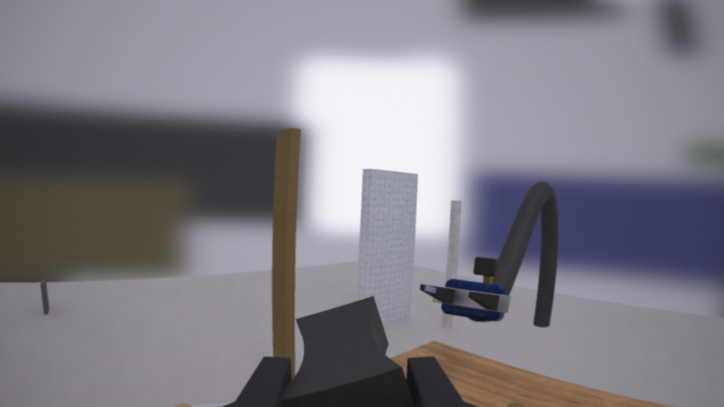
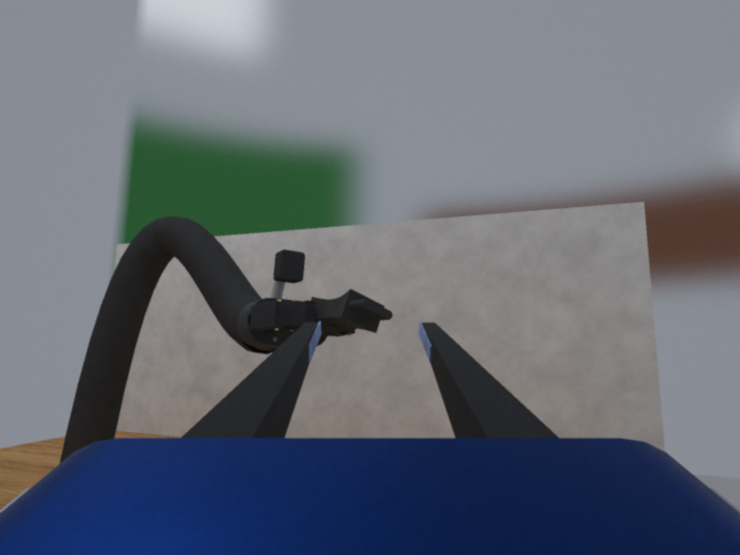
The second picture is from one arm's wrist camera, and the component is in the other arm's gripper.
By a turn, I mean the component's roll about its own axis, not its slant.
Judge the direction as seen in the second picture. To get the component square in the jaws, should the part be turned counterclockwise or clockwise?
counterclockwise
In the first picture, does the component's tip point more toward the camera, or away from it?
away
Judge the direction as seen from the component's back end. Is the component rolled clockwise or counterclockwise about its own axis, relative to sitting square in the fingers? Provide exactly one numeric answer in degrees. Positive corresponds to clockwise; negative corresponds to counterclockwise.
-17
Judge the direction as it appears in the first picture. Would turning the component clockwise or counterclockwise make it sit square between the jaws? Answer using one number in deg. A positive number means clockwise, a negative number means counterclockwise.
17
